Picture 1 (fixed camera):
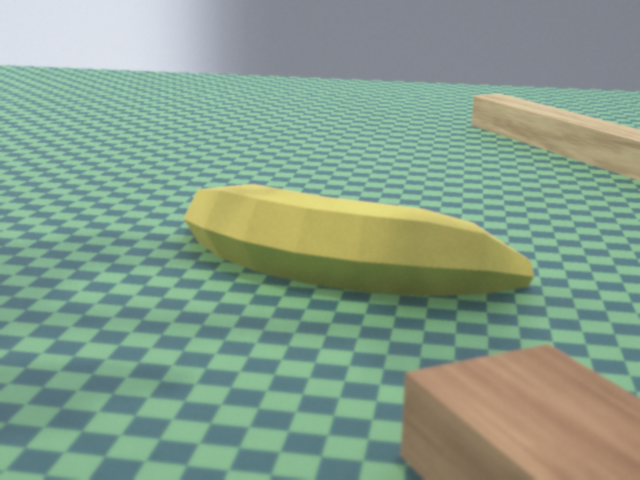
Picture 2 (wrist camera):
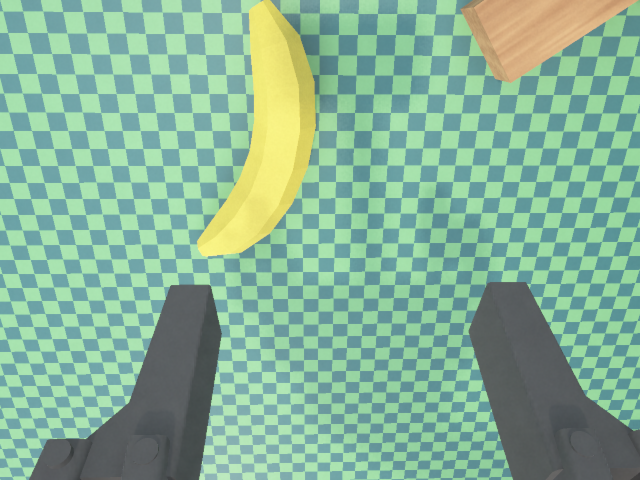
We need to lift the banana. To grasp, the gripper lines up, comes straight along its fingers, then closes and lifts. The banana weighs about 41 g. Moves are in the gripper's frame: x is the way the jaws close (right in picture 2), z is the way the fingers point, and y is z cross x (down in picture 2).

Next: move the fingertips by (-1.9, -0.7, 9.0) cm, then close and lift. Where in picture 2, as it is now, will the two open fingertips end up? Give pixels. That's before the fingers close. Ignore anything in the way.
(196, 111) and (371, 111)

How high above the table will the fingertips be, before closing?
3.4 cm

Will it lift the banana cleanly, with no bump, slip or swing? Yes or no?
No
